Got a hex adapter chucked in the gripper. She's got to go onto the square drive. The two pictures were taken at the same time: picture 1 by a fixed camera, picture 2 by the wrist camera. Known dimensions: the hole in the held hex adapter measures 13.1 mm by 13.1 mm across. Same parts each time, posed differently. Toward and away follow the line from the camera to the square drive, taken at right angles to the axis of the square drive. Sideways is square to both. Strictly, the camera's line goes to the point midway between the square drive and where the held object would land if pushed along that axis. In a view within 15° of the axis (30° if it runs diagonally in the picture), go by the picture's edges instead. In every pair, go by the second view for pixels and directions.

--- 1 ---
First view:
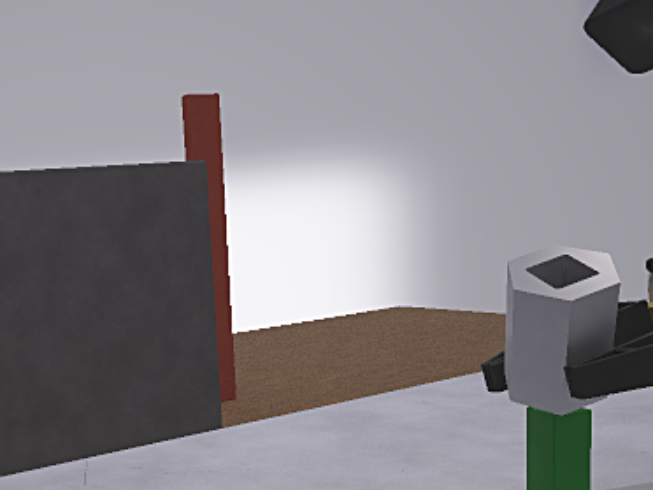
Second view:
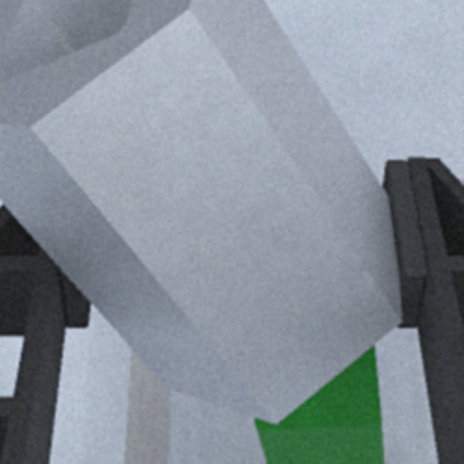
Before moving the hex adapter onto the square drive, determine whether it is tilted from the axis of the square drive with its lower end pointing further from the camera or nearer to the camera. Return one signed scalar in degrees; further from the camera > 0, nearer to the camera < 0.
-17.8
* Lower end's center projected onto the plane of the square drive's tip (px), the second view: [290, 333]

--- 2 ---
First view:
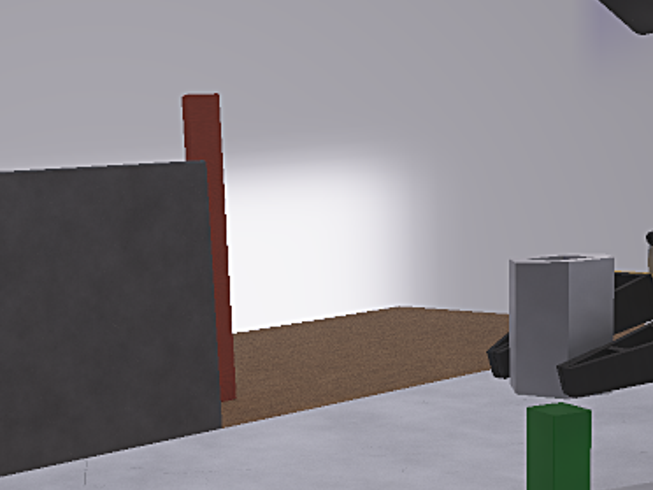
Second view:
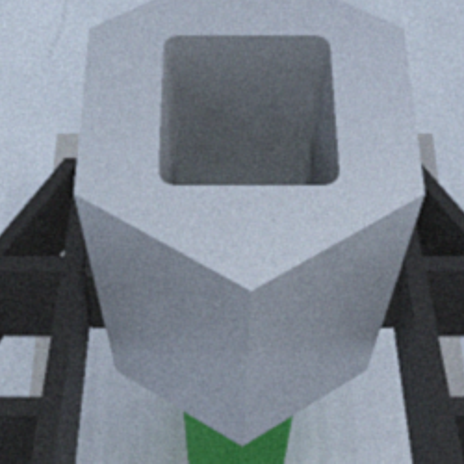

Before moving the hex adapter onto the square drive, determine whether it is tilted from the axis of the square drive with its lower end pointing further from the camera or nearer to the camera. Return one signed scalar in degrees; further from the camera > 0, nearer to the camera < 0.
0.0
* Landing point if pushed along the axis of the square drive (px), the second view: [239, 322]

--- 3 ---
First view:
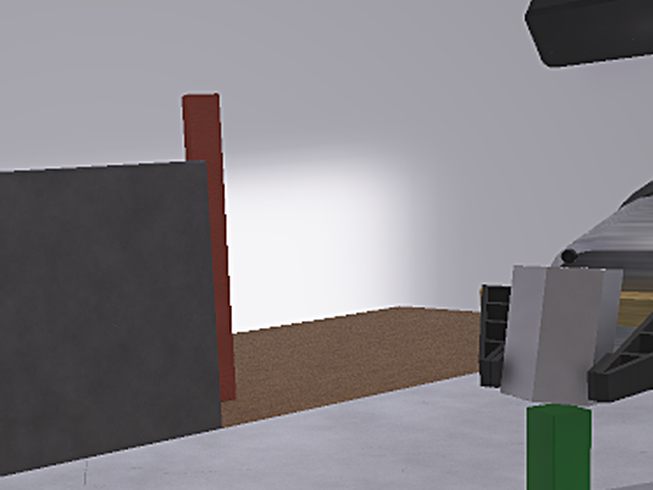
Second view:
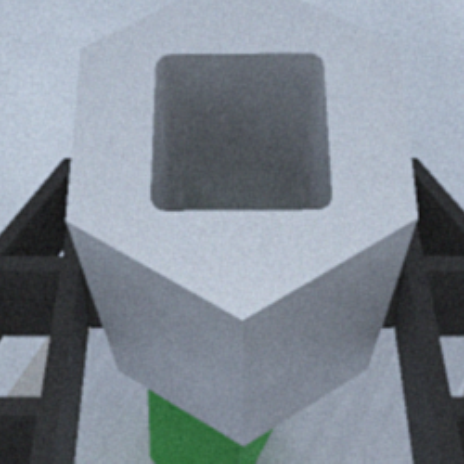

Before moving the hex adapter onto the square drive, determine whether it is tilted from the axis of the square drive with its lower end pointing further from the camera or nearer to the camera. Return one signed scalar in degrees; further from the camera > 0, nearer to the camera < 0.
7.0
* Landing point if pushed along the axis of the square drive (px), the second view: [240, 313]

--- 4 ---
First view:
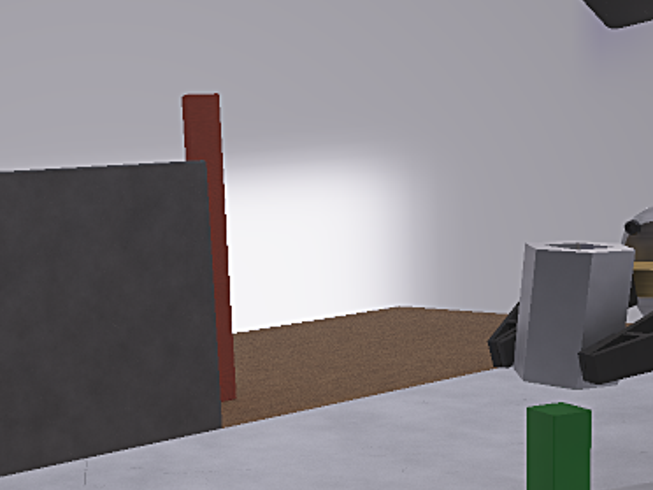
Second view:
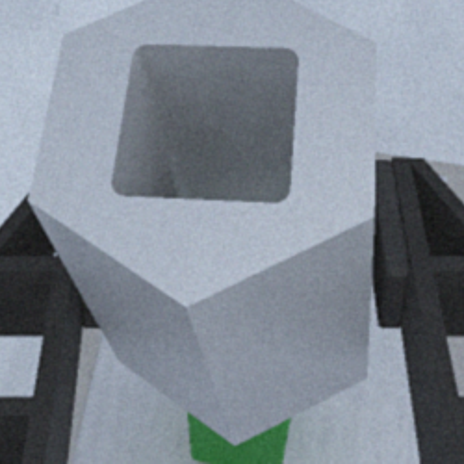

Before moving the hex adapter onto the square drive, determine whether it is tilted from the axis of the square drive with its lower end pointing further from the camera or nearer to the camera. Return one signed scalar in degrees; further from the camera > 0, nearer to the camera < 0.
1.8
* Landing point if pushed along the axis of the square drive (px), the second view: [245, 332]

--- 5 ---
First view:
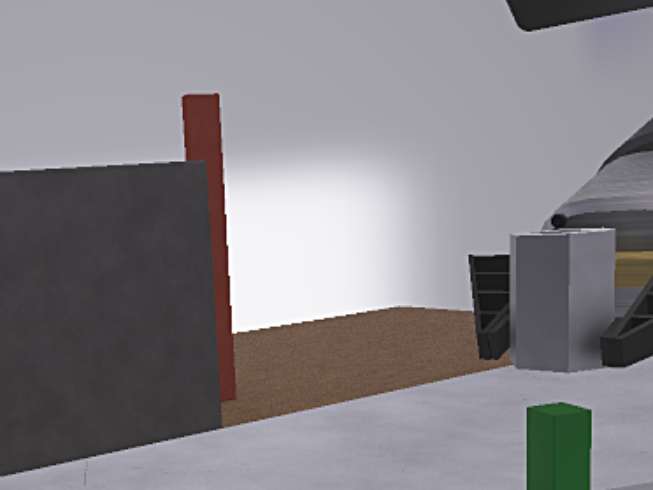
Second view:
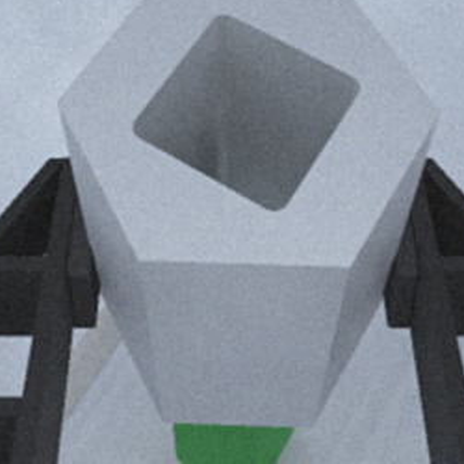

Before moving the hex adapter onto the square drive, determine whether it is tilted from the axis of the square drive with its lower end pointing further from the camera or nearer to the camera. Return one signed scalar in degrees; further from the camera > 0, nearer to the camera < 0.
0.3
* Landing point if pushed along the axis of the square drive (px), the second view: [238, 347]

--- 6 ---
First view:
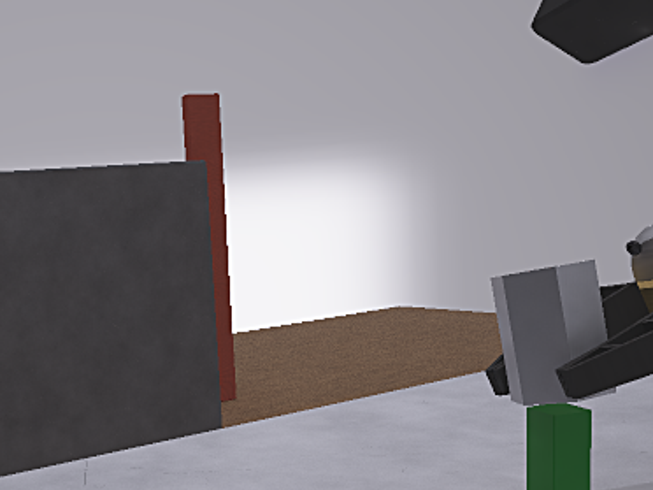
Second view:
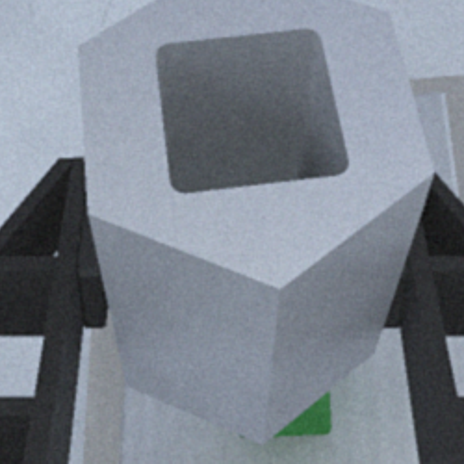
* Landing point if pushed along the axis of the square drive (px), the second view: [245, 310]
